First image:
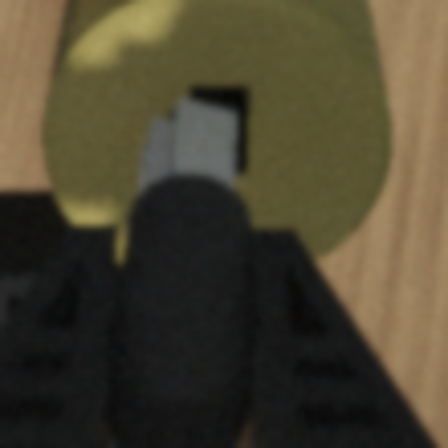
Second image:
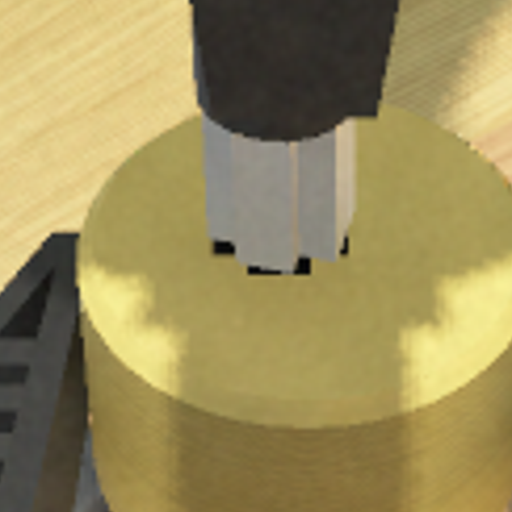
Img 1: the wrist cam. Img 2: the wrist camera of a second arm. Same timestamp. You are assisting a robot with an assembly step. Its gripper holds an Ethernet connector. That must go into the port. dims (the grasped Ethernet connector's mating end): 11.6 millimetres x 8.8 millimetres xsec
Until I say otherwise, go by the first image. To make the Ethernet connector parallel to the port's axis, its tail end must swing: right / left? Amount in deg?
1 degree right

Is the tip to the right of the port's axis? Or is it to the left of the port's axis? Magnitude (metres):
0.0028 m left

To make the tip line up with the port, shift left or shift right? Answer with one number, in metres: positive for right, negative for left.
0.0028

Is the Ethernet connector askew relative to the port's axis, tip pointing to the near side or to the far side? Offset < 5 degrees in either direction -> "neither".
neither

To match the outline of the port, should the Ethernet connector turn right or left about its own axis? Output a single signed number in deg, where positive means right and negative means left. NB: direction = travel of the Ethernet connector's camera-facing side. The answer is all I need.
-15

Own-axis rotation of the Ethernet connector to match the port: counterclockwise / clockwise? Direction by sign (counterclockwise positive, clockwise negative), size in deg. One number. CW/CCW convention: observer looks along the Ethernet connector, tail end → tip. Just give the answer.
15

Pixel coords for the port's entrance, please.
(218, 131)

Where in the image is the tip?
(193, 146)

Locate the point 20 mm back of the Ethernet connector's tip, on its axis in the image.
(187, 256)

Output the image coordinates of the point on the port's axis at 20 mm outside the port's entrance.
(217, 238)

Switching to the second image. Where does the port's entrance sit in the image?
(280, 227)

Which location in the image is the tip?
(281, 225)

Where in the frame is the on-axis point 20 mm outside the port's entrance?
(278, 49)

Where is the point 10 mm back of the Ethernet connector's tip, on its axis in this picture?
(280, 138)

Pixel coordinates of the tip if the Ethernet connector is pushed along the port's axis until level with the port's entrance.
(282, 250)

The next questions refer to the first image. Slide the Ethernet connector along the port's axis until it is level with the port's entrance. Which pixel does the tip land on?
(194, 131)

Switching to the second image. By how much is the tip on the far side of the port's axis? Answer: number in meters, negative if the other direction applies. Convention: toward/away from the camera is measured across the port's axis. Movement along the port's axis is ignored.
-0.0028

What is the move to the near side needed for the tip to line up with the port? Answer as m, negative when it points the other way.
-0.0028
